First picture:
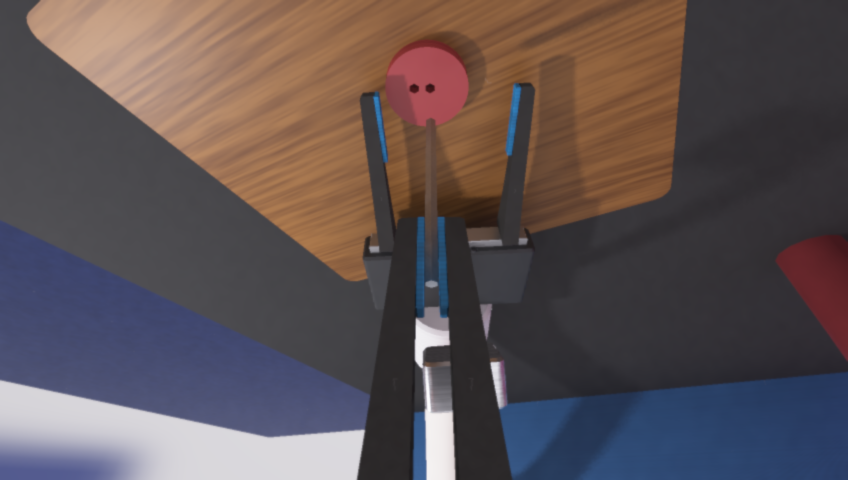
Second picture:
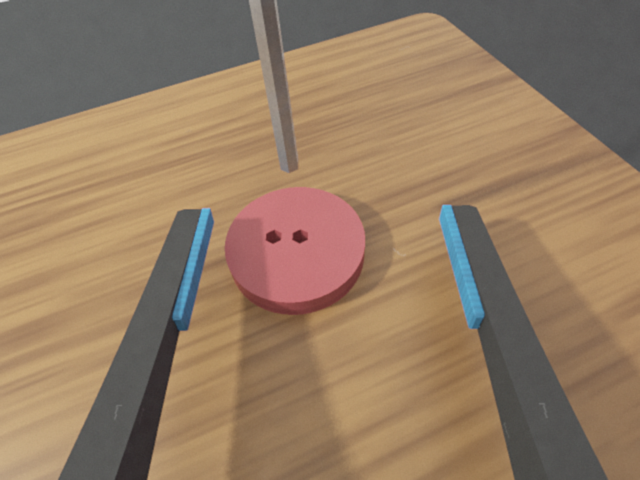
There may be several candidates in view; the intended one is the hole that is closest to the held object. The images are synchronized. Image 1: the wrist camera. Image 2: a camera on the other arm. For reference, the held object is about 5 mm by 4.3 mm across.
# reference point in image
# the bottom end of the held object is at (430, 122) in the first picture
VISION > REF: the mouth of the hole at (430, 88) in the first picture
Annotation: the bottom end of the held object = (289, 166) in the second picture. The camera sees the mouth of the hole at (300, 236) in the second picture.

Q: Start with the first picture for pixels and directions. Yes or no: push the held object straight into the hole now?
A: Yes. It's lined up and straight, so slide it straight in.
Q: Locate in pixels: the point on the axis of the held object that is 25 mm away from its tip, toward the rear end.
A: (430, 157)
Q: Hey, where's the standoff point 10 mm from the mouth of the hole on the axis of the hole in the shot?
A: (430, 99)
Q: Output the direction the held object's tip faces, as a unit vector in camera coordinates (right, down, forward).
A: [0.01, -0.79, 0.61]
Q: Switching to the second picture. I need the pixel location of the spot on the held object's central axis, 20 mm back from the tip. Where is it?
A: (278, 98)
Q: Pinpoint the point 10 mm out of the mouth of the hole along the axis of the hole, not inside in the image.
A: (296, 215)
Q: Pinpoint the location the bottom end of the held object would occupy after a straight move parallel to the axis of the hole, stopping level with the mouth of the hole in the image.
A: (300, 236)
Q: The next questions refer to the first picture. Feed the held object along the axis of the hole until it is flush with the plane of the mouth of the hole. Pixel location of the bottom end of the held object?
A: (430, 88)
